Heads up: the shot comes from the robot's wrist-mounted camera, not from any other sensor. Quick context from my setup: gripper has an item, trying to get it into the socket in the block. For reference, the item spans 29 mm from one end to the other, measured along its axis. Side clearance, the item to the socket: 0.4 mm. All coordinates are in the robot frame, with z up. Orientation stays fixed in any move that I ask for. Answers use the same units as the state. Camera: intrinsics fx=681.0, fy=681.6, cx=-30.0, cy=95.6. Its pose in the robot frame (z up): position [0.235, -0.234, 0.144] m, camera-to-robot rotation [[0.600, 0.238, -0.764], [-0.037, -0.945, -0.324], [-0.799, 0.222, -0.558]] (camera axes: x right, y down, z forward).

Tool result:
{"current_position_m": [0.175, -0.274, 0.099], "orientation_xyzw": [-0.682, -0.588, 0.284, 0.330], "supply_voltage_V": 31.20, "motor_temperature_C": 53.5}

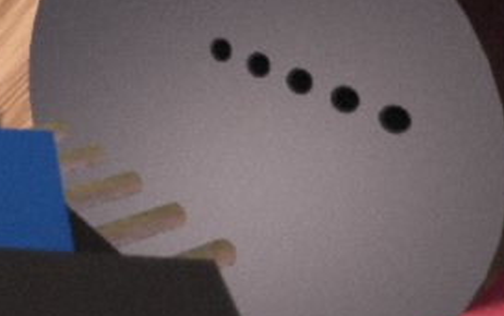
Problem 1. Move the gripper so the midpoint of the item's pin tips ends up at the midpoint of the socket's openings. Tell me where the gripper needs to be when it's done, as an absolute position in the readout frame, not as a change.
[0.172, -0.271, 0.053]
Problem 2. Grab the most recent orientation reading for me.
[-0.682, -0.588, 0.284, 0.330]
